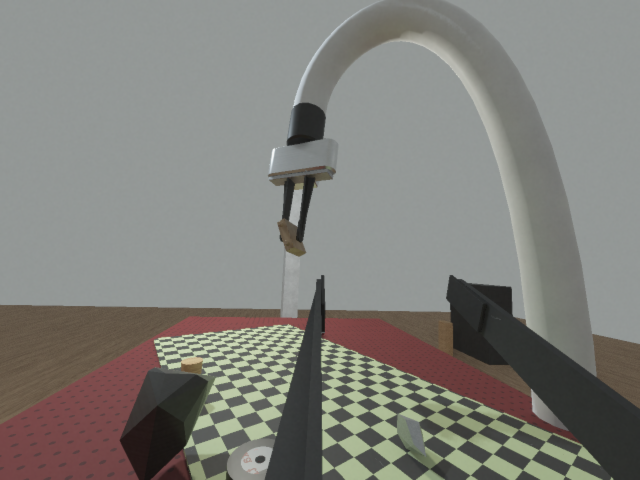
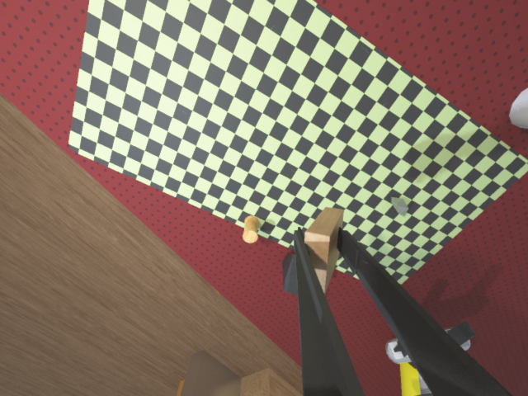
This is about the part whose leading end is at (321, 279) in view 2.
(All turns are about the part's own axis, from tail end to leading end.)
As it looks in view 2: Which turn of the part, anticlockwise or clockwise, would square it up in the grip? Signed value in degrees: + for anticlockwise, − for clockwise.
28.3
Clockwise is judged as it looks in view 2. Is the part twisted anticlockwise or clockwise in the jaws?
clockwise
